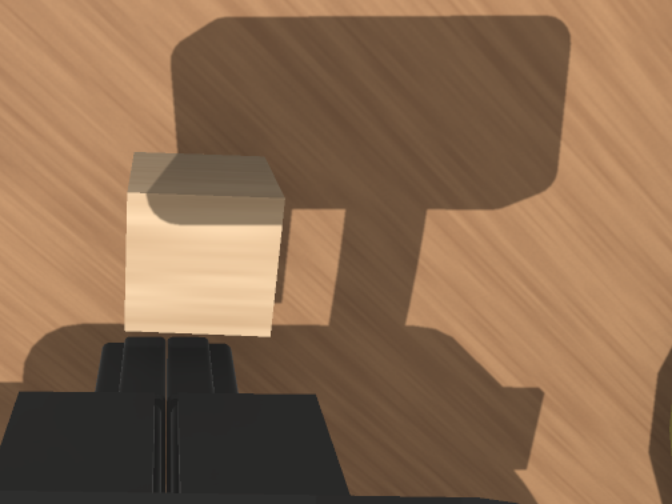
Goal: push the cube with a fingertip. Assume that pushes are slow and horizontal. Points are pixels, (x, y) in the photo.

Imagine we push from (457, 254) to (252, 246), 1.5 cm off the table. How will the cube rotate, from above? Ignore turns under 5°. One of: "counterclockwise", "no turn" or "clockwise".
no turn
